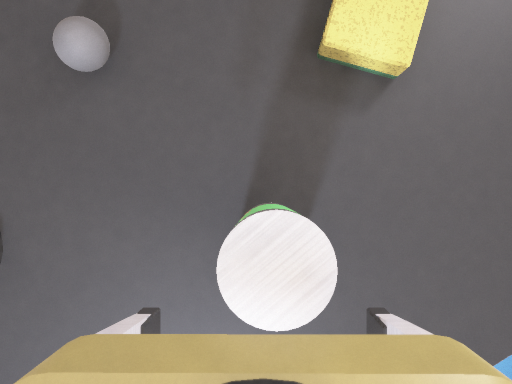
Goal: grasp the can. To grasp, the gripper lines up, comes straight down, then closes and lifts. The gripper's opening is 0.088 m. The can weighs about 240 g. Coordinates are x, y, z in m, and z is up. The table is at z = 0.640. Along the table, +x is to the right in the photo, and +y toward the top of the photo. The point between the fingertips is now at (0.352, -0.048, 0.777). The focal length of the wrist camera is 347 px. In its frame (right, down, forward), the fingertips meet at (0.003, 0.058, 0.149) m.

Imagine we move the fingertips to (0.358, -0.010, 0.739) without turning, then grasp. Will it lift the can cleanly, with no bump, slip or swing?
Yes

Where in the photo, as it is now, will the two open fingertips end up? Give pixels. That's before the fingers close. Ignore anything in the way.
(192, 230) and (356, 230)

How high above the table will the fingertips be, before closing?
0.099 m

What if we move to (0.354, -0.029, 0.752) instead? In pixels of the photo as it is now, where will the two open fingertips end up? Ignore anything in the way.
(179, 269) and (354, 269)

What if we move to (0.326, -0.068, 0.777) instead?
(101, 372) and (305, 373)
